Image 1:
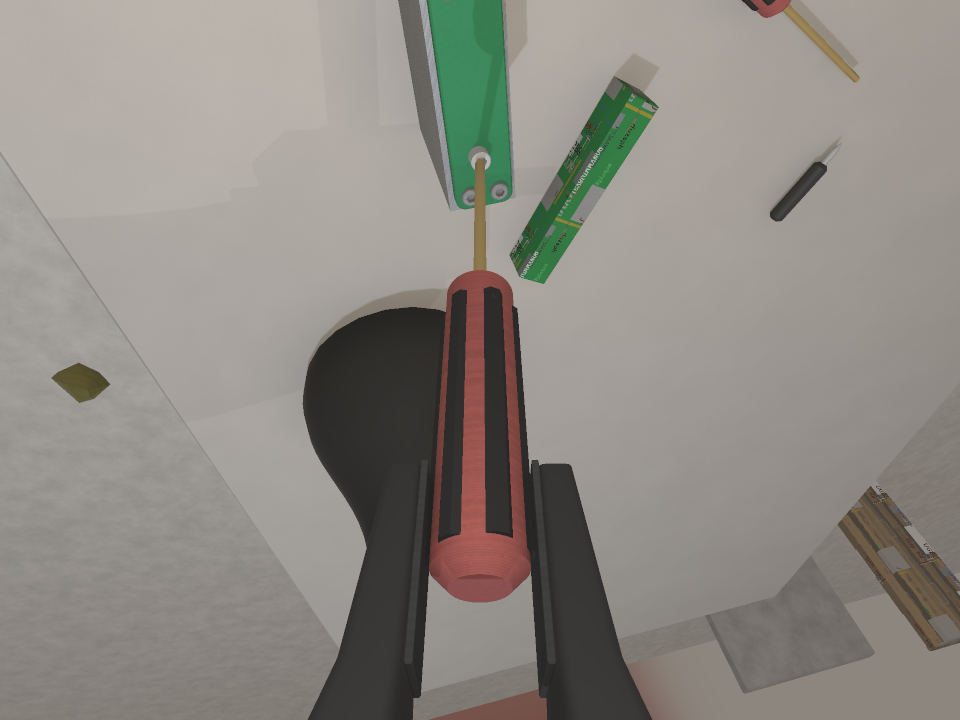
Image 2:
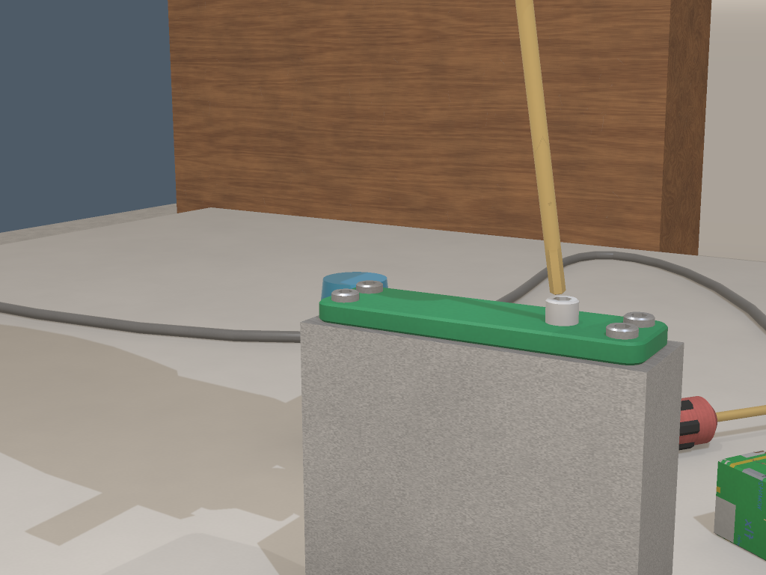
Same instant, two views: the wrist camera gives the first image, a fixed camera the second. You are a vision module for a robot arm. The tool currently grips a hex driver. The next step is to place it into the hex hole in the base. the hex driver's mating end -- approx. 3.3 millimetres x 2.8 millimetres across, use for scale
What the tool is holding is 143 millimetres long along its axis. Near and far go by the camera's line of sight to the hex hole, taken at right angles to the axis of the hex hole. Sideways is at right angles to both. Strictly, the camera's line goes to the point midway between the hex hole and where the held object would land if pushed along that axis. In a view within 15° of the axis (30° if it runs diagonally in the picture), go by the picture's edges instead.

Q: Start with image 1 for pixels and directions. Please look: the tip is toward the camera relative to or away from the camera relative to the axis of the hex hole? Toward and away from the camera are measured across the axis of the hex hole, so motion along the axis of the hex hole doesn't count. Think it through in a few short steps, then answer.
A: Image 1: tip at [480, 163], hex hole at [481, 162]
Image 2: tip at [557, 292], hex hole at [562, 298]
Let g be the gap along the axis, d the offset away from image 1's camera, and s the offset to the right in image 1
s ≈ -0.5 mm
In image 1 it looks -0.1 mm out along the axis: 0.5 g + 0.87 d = -0.1
In image 2 it looks 1.3 mm out along the axis: 0.98 g - 0.01 d + 0.22 s = 1.3
Solving: g = 1.4 mm, d = -0.9 mm
So: Toward

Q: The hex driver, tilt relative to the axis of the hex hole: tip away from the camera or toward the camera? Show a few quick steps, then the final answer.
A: Tip at [480, 163]
50 mm back along its center line: [480, 247]
If it were straight, that would be at [521, 248]
The difference has a component of 17.7 px toward the camera
At about 2.95 px/mm, that's 17.7 / 2.95 = 6.0 mm
Its rear end leans asin(6.0 / 50) = 7° that way, so its tip points away from the camera
So: Away

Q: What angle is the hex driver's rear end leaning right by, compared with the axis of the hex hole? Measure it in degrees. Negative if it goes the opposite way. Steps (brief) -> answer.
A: Tip at [480, 163]
50 mm back along its center line: [480, 247]
If it were straight, that would be at [521, 248]
The difference has a component of 36.3 px left
At about 3.72 px/mm, that's 36.3 / 3.72 = 9.8 mm
Its rear end leans asin(9.8 / 50) = 11° that way, so its tip points right
So: -11

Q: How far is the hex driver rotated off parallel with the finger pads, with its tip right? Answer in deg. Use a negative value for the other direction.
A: 0
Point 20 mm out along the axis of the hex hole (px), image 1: [496, 192]
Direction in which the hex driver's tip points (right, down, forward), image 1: [0.00, -0.70, 0.72]
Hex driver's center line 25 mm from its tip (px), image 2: [544, 176]
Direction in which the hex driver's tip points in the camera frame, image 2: [0.16, 0.92, 0.36]
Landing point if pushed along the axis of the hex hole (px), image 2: [557, 299]
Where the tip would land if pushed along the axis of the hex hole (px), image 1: [479, 161]
